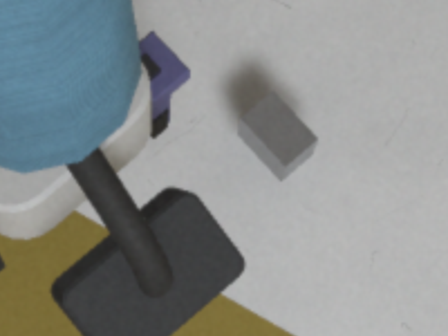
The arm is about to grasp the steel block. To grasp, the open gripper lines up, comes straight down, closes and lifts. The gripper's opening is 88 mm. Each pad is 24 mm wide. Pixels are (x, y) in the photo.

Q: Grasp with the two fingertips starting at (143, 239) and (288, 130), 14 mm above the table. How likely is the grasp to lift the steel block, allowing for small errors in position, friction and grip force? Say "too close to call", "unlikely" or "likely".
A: unlikely
